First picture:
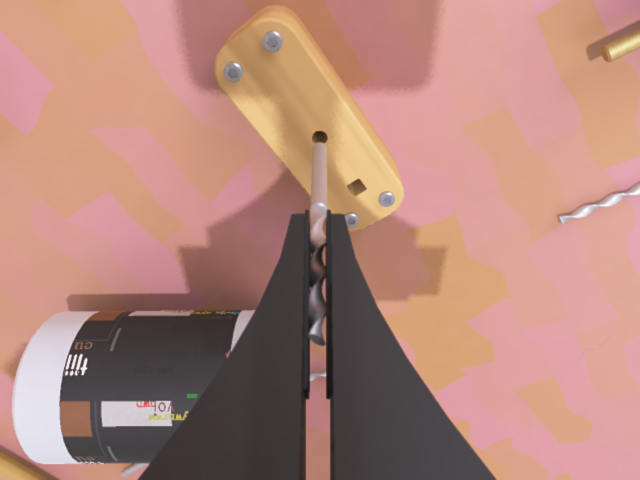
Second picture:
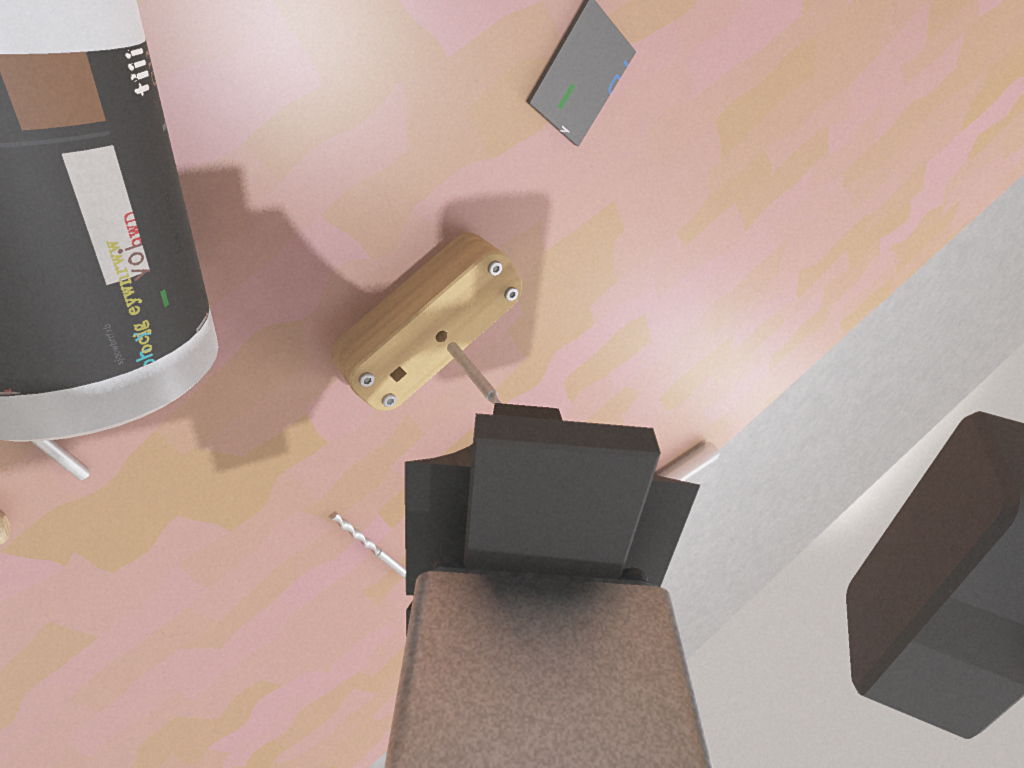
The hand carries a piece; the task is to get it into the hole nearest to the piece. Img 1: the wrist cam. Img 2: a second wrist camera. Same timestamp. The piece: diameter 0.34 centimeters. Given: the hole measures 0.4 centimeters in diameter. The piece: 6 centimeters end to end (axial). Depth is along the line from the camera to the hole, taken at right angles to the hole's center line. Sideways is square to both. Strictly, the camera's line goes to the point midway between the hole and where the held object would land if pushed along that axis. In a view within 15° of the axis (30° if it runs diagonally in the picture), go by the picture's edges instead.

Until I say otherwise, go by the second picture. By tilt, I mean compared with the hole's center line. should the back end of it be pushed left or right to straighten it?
right
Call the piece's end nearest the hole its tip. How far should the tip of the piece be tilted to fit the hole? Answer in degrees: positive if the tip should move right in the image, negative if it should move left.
-3°
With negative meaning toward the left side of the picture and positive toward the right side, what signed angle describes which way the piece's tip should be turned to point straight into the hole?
-3°
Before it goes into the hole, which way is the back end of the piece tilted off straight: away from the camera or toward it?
The back end is tilted 2° toward the camera.
